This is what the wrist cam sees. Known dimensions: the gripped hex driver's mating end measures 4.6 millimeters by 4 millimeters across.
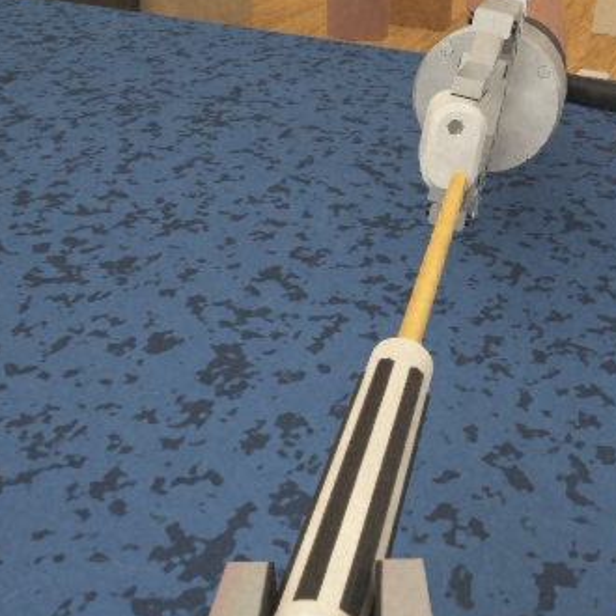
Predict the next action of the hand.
Swing the gripped hex driver's back end 13° right, pivoting on its tip. Roll it 12° counterclockwise, as seen from its back end. Shift the gripped hex driver 3.1 mm right and 6.6 mm toward the camera. Then slide it straight in.
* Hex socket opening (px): (455,127)
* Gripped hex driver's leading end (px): (459,178)
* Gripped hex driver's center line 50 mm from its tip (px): (431,268)
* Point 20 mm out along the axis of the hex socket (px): (461,145)
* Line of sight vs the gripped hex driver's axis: 24°
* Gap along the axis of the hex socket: 26.6 mm
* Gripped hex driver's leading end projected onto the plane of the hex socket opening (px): (452,151)
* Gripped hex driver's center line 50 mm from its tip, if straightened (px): (480,250)
